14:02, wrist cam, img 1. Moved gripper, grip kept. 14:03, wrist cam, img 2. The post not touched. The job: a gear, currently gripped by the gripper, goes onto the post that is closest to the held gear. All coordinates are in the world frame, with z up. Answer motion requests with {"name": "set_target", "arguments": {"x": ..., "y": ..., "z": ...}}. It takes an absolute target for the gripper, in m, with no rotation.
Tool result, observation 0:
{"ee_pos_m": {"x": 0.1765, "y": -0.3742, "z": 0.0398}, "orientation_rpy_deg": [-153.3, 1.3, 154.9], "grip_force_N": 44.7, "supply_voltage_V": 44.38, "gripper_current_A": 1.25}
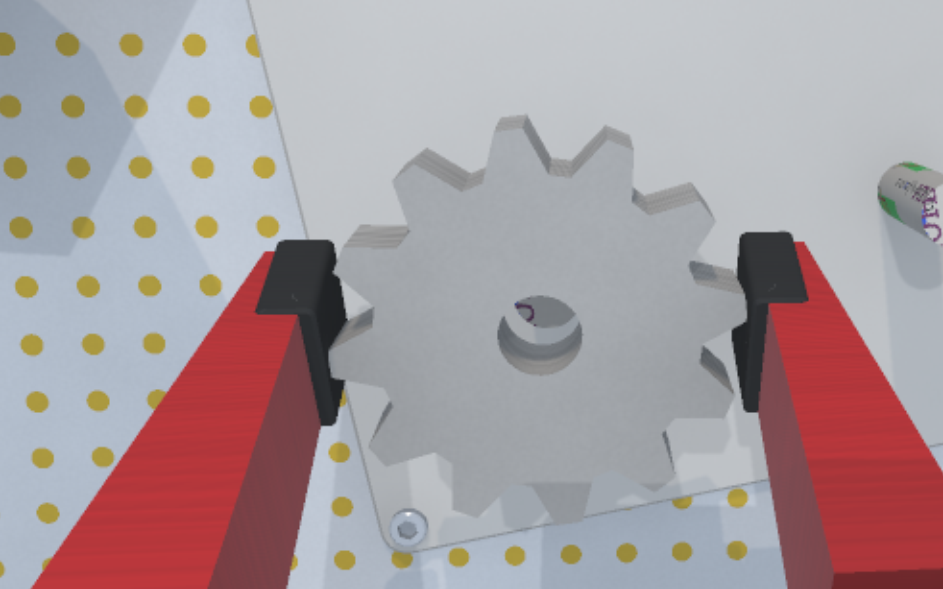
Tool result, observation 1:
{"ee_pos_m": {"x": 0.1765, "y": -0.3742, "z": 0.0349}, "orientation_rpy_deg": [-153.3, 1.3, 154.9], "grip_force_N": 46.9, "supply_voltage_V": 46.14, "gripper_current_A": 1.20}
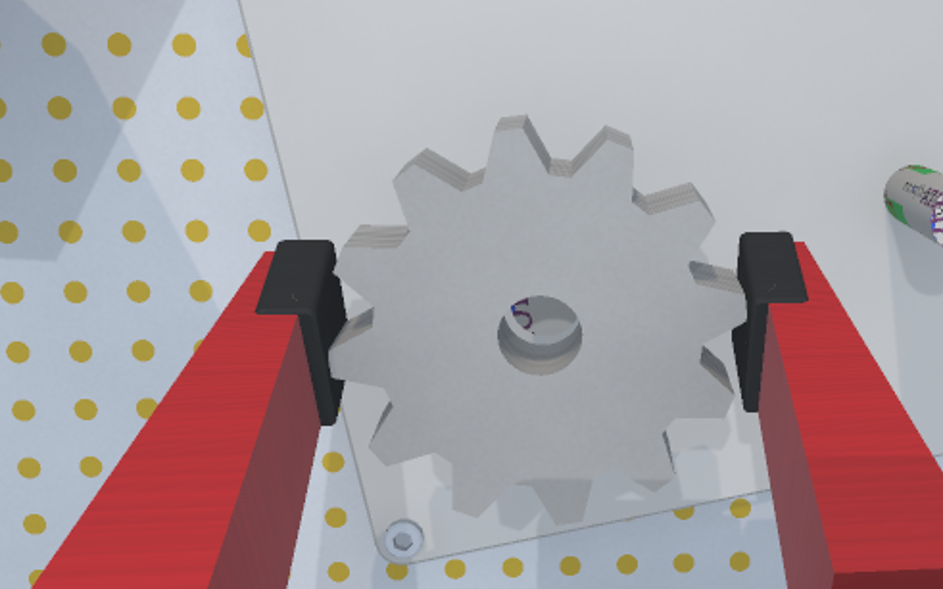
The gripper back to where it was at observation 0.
{"name": "set_target", "arguments": {"x": 0.1765, "y": -0.3742, "z": 0.0398}}
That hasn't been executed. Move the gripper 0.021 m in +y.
{"name": "set_target", "arguments": {"x": 0.1765, "y": -0.3532, "z": 0.0349}}
